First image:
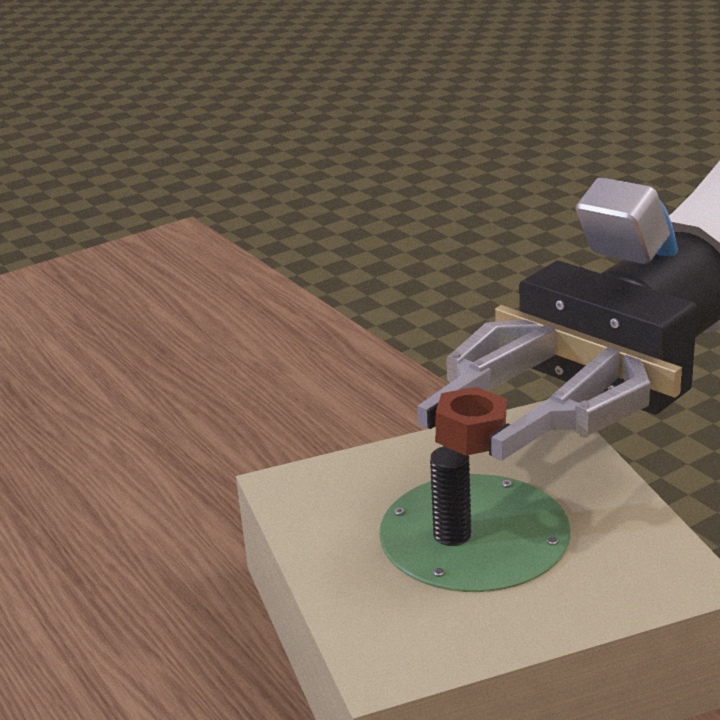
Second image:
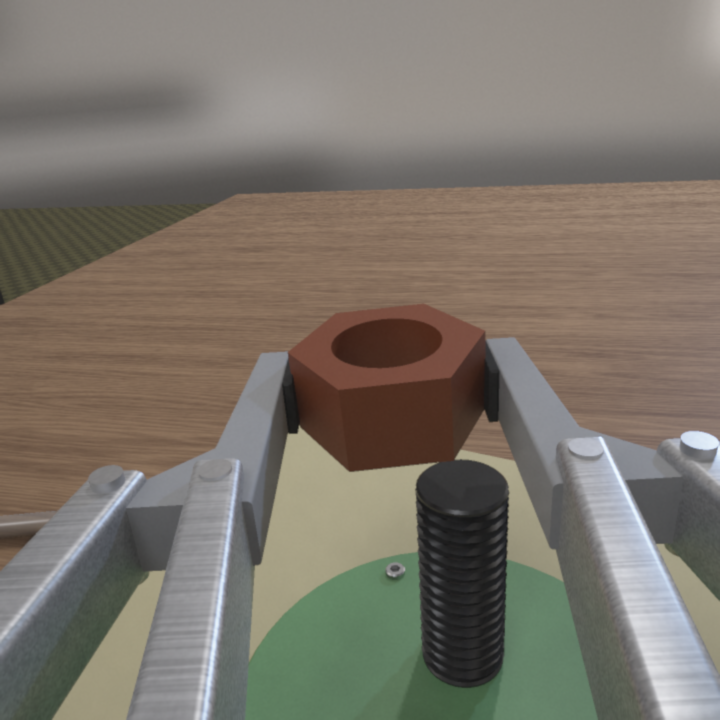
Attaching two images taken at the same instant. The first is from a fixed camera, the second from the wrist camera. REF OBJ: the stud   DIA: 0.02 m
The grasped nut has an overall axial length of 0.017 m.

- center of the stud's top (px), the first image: (449, 455)
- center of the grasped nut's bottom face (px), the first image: (470, 435)
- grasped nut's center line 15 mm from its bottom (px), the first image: (471, 409)
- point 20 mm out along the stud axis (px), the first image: (448, 421)
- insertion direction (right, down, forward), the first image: [0.06, 0.87, 0.49]
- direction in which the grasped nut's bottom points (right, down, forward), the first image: [0.00, 0.88, 0.48]
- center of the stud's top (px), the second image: (461, 483)
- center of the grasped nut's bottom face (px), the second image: (393, 418)
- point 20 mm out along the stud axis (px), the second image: (461, 398)
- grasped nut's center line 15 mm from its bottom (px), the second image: (387, 351)
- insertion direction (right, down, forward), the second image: [0.07, 0.91, 0.40]
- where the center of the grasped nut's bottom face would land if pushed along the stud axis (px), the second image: (397, 488)
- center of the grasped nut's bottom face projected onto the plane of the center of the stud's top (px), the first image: (471, 464)
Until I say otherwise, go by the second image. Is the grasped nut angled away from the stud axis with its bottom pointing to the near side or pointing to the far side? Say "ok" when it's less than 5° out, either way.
ok
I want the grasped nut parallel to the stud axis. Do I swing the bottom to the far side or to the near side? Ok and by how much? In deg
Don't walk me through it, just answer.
near side, 3°
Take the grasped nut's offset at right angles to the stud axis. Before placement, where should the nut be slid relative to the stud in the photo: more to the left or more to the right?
It should be slid more to the right.
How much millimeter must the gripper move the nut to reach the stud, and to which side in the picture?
13.4 mm to the right
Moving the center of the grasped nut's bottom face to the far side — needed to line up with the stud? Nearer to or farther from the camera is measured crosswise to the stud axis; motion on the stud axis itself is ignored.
yes
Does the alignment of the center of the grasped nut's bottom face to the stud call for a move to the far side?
yes
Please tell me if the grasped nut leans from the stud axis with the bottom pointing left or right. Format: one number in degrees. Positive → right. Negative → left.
1
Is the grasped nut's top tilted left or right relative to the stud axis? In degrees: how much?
left, 1°
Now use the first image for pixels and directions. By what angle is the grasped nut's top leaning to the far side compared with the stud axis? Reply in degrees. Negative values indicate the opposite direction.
1
